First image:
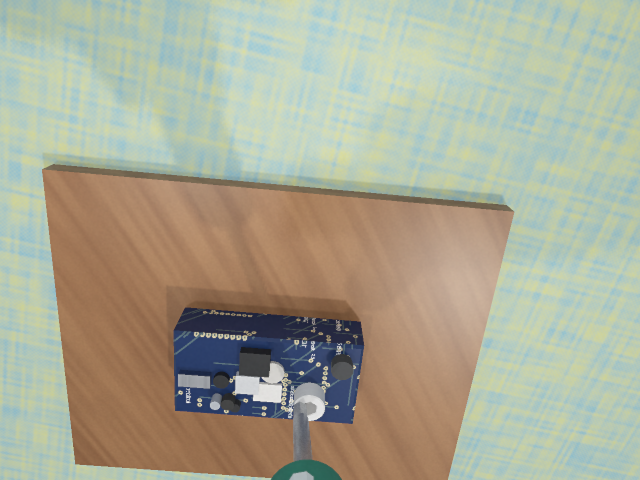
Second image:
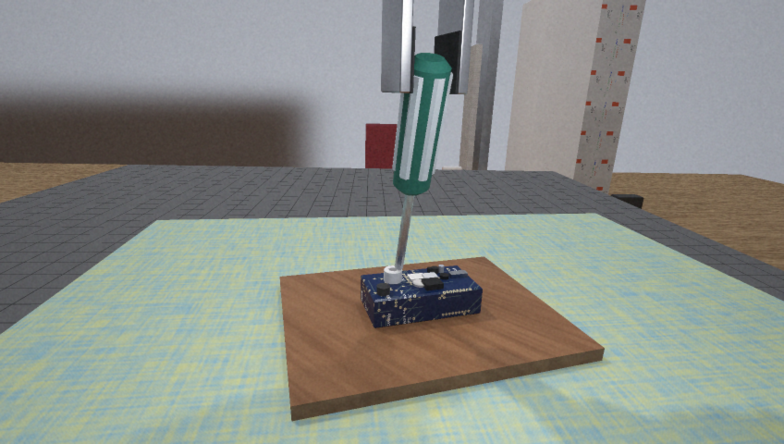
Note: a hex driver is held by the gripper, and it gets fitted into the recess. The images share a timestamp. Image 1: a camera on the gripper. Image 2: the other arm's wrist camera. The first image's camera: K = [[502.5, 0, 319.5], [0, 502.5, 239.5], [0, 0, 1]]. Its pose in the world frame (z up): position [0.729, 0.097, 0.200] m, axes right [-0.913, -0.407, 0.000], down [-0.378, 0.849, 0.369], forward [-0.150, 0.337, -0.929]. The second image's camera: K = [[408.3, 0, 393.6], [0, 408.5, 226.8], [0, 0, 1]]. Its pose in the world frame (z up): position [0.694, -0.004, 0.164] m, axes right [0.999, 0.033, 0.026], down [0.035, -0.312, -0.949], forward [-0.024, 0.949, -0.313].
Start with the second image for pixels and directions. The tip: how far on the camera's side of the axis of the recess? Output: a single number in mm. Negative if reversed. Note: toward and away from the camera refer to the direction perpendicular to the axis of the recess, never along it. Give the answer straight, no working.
-0.2

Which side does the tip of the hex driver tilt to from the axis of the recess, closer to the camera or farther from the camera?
Farther

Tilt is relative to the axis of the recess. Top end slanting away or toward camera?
toward
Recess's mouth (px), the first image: (309, 409)
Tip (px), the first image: (299, 408)
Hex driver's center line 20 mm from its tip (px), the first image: (301, 434)
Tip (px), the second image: (398, 267)
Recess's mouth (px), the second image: (393, 269)
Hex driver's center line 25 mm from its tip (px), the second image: (404, 231)
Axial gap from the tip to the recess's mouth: 0.8 mm
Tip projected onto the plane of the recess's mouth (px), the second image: (398, 269)
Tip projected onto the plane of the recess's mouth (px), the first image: (300, 406)

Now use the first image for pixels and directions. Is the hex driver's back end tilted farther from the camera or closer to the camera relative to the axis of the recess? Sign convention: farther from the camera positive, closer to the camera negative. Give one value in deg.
-20.9

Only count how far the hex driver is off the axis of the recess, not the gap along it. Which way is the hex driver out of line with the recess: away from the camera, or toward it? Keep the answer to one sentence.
It is out of line toward the camera.
